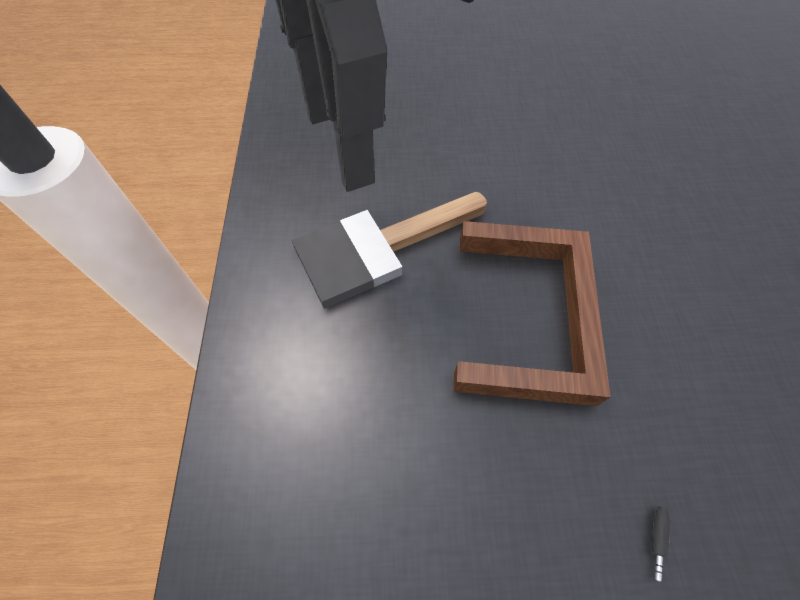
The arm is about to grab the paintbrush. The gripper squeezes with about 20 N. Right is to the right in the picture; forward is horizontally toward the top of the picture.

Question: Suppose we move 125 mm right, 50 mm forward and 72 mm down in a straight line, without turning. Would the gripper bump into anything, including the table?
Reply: No.
